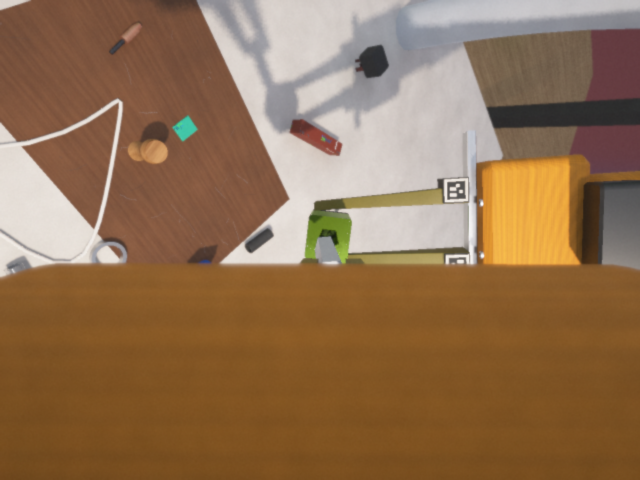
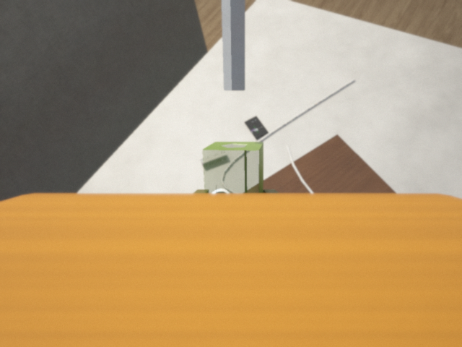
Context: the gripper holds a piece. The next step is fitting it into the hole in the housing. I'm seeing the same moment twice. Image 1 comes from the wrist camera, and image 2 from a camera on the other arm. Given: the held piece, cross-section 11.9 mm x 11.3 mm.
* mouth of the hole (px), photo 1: [328, 238]
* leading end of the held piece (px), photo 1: [324, 245]
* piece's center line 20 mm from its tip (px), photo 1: [326, 251]
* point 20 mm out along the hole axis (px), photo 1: [327, 244]
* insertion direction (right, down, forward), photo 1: [0.01, -0.15, 0.99]
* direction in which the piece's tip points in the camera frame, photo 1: [-0.05, -0.14, 0.99]
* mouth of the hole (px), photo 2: [234, 145]
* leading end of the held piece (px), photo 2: [235, 90]
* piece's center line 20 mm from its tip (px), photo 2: [234, 49]
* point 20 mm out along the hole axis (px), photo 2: [233, 108]
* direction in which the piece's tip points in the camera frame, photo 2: [0.01, 0.95, 0.31]
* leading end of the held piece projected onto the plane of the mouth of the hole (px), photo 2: [236, 145]
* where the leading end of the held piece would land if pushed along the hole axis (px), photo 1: [325, 237]

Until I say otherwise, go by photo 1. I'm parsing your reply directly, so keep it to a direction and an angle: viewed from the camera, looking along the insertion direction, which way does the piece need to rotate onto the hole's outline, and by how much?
clockwise 11°

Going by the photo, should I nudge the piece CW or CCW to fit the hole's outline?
Nudge it 11° CW.

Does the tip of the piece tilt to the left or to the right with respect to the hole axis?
left

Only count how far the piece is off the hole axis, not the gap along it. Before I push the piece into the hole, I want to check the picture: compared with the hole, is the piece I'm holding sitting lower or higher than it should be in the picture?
higher

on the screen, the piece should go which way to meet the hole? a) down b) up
a

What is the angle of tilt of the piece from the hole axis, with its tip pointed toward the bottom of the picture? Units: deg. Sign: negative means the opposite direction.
1

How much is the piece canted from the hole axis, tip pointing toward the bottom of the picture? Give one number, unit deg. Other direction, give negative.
1
